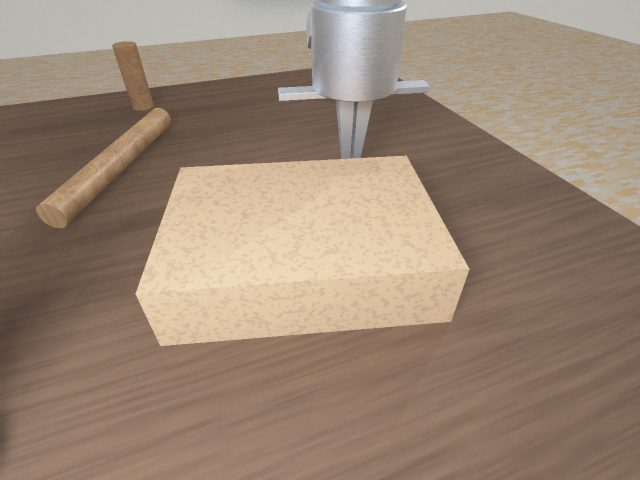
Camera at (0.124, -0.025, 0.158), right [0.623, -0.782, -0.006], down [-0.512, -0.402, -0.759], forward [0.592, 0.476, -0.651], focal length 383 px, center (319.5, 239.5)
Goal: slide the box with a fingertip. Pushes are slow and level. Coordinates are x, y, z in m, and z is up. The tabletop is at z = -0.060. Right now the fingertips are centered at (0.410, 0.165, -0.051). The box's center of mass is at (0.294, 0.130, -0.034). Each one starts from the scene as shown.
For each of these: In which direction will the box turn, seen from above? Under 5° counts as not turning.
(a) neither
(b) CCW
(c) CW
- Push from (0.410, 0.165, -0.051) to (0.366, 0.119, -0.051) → c
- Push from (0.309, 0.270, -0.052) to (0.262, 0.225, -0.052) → b
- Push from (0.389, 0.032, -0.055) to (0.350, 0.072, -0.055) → a
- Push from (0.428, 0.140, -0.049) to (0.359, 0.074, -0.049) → c
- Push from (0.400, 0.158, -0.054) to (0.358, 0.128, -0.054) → c
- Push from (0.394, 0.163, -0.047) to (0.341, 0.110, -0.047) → c
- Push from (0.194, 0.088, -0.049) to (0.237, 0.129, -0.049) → c
